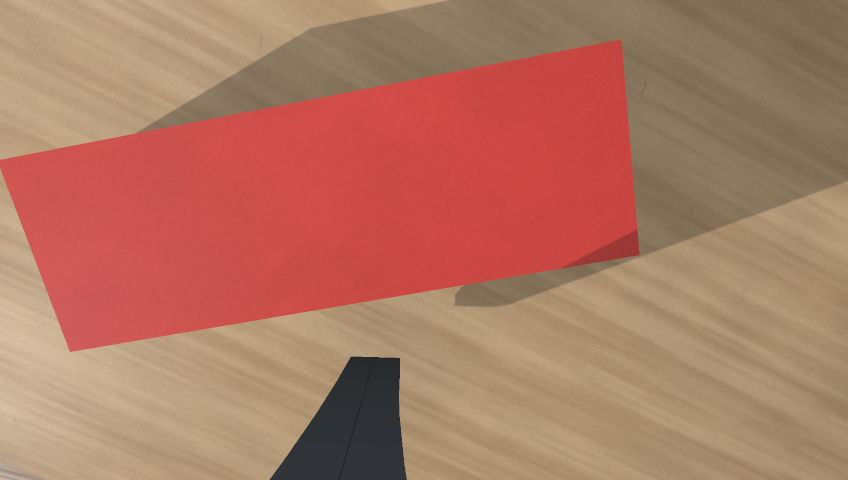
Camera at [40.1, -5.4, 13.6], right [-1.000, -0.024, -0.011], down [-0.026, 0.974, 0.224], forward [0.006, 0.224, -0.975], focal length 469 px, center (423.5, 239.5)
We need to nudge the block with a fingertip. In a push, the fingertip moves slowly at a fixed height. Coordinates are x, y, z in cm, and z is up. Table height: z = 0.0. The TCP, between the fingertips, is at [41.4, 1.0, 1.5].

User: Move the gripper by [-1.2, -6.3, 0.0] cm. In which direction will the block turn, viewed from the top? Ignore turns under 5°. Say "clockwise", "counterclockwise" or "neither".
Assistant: counterclockwise
